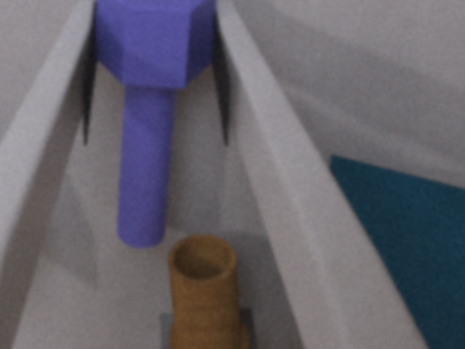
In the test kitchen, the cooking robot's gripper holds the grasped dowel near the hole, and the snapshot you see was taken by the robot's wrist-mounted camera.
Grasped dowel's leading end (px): [140, 231]
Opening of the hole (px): [201, 258]
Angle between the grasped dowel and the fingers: 91°
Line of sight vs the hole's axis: 48°
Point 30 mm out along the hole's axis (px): [193, 162]
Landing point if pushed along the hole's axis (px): [143, 252]
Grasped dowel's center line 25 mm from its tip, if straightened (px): [131, 151]
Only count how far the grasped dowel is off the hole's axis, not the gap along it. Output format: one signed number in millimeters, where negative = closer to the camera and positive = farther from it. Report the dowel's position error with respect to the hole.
4.1
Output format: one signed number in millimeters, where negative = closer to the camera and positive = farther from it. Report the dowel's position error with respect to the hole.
4.1
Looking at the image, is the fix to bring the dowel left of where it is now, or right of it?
The fix is to bring it right.
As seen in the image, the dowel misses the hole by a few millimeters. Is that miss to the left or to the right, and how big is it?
To the left, 15.5 mm
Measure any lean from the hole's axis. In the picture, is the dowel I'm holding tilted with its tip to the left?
Yes
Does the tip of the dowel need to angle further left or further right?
Further right
